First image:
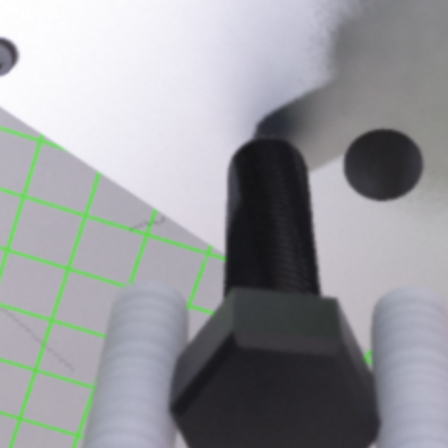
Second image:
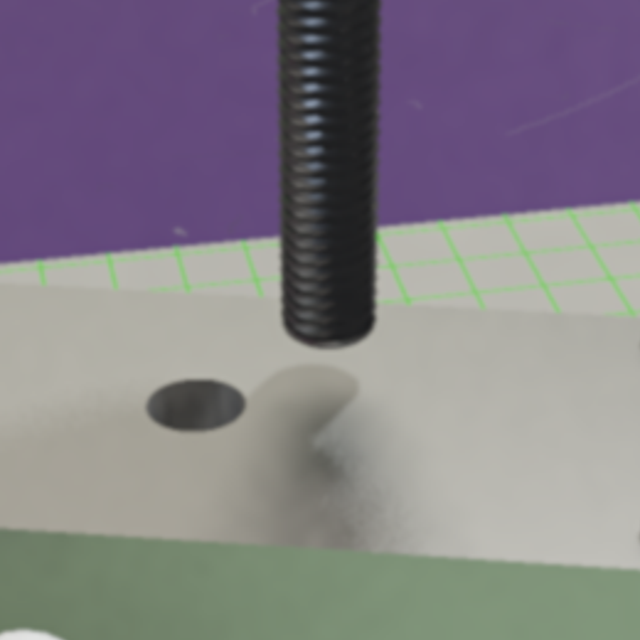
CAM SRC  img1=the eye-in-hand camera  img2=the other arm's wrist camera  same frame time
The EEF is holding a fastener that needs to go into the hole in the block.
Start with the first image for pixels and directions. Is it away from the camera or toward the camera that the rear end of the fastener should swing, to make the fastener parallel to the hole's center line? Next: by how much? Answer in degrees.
away, 5.7°
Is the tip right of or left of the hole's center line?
left
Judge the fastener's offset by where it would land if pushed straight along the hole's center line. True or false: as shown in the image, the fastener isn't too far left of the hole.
False
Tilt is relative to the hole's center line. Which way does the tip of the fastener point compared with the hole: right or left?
Left
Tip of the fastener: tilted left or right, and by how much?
Left by 2.8°
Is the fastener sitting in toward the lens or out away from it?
in
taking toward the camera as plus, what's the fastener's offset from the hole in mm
+2 mm
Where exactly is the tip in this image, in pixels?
[267, 171]
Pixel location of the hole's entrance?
[383, 165]
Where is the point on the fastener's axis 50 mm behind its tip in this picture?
[274, 361]
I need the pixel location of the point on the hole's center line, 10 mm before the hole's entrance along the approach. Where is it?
[386, 200]
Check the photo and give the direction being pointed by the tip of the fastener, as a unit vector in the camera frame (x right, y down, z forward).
[-0.02, -0.28, 0.96]
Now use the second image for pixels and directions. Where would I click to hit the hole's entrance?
[196, 404]
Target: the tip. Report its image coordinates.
[328, 323]
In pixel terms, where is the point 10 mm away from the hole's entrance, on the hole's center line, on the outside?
[192, 319]
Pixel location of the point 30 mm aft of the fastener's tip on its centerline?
[329, 67]
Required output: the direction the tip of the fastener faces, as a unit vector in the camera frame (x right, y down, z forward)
[-0.01, 0.81, 0.59]
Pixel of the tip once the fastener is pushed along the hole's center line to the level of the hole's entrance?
[329, 375]
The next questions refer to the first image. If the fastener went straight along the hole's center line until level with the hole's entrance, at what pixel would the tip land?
[269, 150]
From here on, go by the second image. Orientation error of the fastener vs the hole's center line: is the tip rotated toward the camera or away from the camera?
away
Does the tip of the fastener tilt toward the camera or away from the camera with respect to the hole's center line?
away
